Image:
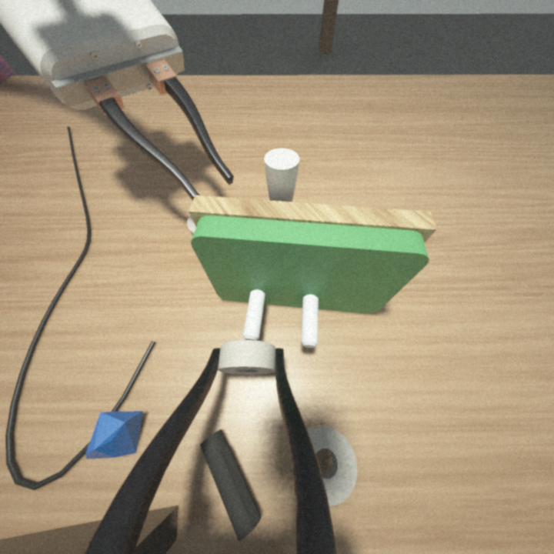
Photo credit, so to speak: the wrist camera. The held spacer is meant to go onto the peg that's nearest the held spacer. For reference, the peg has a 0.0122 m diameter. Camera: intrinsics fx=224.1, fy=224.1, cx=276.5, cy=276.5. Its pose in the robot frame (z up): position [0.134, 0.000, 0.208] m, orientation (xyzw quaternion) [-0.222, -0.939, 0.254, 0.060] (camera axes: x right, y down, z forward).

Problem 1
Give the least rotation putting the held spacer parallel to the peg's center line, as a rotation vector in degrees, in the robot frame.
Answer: [0, 0, -6]

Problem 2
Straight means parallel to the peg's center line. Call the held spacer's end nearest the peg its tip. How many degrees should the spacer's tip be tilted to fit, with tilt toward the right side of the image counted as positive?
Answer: 5.7°

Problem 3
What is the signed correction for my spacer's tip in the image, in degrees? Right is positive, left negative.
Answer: 5.7°

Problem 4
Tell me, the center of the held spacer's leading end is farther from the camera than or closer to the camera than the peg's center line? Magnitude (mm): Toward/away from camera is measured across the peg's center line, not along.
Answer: Hard to tell from this view: somewhere between 12 mm closer and 1 mm farther. A closer look or another angle would help.

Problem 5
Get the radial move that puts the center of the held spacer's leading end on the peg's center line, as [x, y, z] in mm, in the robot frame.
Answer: [0.0, 0.0, -4.5]

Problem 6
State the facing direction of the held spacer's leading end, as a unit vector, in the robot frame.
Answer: [-0.45, -0.89, 0.00]
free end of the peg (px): [250, 340]
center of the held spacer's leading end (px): [248, 347]
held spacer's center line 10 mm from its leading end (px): [247, 361]
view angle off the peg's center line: 76.3°
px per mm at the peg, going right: 1.4
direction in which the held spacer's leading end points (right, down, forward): [0.00, -0.86, 0.50]
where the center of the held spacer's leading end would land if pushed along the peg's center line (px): [249, 338]
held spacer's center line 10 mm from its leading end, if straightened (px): [246, 361]
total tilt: 5.8°
